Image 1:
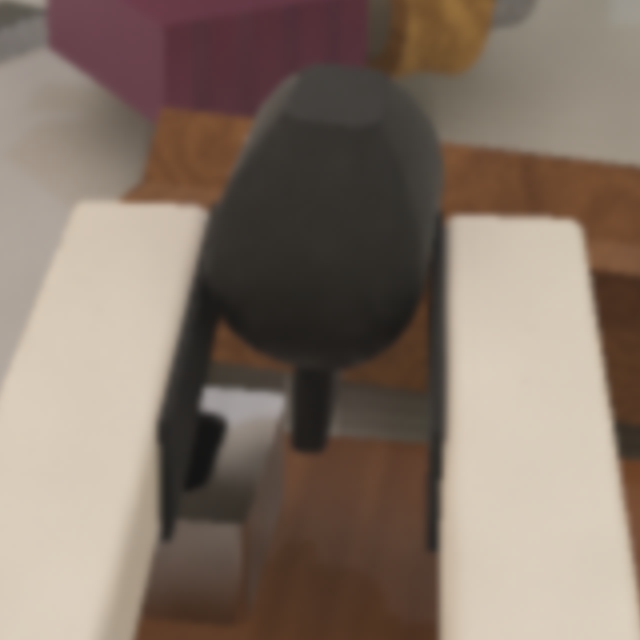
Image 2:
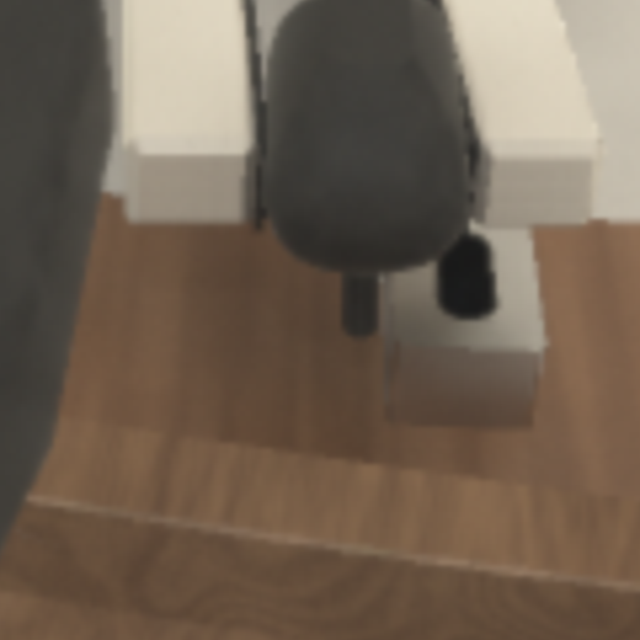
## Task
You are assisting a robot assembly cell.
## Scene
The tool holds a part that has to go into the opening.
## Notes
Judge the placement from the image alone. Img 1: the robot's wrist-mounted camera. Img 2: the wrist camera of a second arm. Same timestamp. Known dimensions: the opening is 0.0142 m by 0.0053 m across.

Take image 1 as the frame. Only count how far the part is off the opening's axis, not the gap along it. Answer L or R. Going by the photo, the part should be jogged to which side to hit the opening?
L
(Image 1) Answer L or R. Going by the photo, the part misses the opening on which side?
R
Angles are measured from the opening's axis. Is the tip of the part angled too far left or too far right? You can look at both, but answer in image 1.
Too far left
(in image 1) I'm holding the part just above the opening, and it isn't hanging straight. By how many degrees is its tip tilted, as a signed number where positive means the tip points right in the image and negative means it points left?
-3°
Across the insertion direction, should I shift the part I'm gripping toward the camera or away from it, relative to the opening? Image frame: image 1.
I should shift it toward the camera.
